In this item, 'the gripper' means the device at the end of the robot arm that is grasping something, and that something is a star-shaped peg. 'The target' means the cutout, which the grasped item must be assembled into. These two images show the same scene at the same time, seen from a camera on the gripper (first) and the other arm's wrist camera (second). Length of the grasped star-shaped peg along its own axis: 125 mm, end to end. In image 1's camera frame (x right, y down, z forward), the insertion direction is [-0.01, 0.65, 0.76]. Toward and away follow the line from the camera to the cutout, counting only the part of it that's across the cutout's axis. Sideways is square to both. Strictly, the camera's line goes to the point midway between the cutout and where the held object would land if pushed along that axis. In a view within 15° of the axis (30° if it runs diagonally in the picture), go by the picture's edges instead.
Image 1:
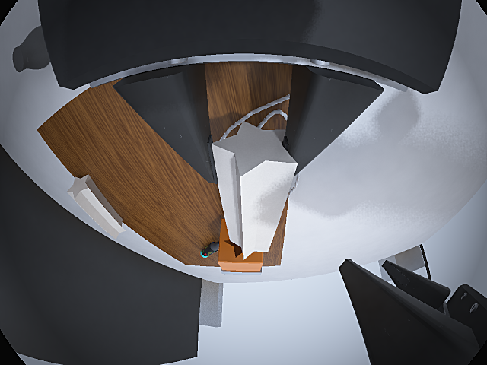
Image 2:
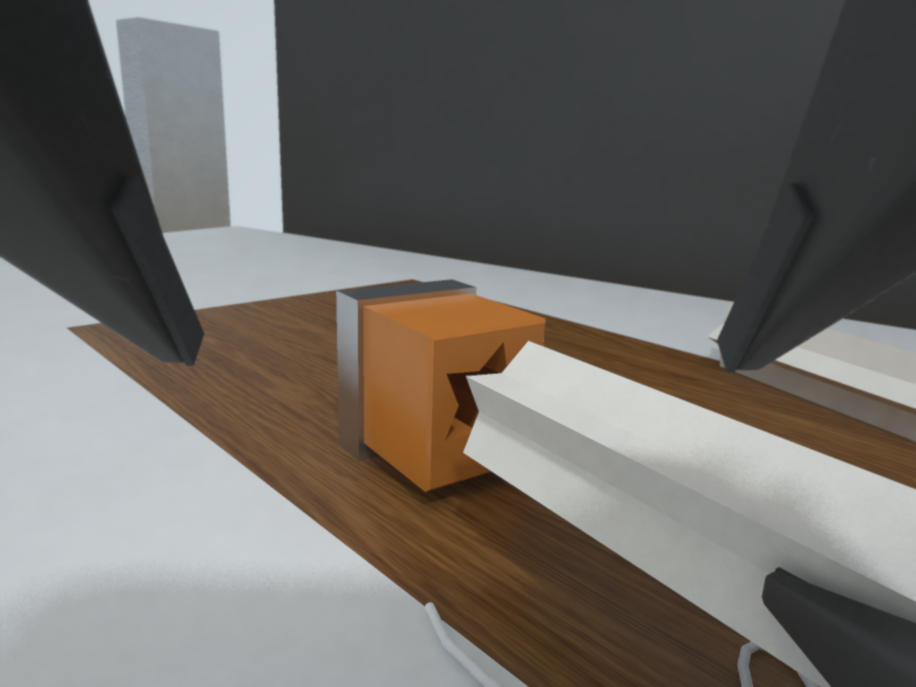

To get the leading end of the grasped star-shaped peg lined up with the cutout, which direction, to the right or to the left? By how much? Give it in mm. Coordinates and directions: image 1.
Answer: 9.4 mm left
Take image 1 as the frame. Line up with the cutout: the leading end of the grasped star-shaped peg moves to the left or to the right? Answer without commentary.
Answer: Left
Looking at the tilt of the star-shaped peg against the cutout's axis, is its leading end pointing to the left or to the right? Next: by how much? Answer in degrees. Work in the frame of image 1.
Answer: 0.1 degrees right
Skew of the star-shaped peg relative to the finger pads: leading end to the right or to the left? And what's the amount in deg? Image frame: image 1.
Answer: 0.1 degrees right
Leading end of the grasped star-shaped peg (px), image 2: x=508, y=404
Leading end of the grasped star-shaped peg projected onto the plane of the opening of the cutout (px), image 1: x=250, y=248
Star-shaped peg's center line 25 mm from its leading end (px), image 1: x=251, y=231
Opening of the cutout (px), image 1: x=242, y=241
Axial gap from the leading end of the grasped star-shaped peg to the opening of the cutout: 24.1 mm
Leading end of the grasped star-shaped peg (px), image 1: x=250, y=241
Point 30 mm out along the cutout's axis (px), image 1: x=241, y=231
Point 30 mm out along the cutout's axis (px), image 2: x=541, y=429
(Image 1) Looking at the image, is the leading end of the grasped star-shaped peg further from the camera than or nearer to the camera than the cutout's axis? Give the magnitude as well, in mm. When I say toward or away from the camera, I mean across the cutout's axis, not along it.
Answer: 8.4 mm nearer
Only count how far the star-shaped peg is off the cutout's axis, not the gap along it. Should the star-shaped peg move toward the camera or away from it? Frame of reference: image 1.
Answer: away
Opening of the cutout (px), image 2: x=485, y=399
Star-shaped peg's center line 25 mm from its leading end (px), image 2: x=562, y=432
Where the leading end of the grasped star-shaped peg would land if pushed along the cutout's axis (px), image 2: x=465, y=381
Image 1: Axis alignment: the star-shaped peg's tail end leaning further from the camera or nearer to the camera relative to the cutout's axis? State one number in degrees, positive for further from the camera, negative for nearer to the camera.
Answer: -0.2
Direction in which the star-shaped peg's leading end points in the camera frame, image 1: [0.00, 0.64, 0.76]
